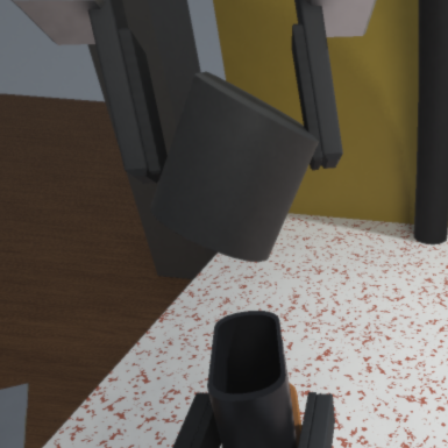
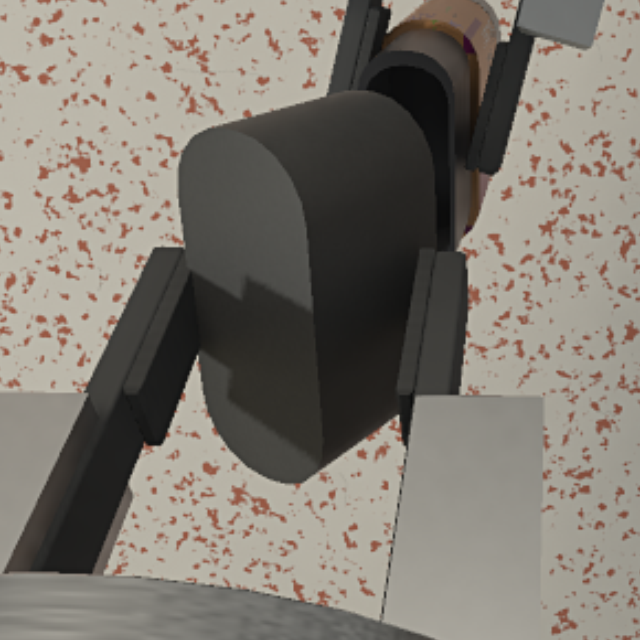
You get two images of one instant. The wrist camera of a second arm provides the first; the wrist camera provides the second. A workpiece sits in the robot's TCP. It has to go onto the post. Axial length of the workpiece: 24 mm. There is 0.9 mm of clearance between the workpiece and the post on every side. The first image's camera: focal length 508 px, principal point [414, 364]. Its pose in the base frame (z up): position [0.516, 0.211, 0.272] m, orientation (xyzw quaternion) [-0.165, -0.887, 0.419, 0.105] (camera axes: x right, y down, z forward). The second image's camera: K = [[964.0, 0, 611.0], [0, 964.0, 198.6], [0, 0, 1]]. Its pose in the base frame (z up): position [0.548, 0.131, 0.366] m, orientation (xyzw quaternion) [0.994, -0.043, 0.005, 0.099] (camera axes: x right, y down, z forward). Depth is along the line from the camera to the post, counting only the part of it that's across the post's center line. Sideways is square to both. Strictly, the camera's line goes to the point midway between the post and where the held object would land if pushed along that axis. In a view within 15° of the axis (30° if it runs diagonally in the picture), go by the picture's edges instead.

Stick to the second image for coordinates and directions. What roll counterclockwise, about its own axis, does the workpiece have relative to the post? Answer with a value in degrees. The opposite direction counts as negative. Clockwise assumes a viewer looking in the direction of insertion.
0
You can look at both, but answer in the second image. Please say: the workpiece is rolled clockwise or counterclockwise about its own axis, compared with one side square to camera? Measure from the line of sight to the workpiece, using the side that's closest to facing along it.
clockwise
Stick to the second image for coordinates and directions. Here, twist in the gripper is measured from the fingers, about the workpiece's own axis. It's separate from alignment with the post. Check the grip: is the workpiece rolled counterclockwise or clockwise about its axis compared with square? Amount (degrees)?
0 degrees
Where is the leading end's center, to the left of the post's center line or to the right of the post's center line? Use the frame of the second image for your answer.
right
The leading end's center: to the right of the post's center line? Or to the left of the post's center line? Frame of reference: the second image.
right
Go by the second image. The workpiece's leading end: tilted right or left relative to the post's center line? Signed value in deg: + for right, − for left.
25
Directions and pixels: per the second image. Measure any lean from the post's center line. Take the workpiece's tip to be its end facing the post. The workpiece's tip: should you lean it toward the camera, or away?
away
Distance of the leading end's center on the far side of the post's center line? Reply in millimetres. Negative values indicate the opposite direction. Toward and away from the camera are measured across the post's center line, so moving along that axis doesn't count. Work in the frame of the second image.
1.7
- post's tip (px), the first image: [247, 349]
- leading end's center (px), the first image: [216, 215]
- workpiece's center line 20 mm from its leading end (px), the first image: [250, 124]
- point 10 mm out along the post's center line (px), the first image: [239, 312]
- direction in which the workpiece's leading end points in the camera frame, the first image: [-0.48, 0.82, 0.32]
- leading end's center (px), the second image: [378, 253]
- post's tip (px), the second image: [408, 172]
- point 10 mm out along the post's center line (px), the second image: [397, 190]
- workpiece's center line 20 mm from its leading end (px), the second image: [275, 303]
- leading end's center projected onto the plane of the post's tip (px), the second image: [415, 186]
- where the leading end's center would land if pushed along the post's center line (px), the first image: [242, 344]
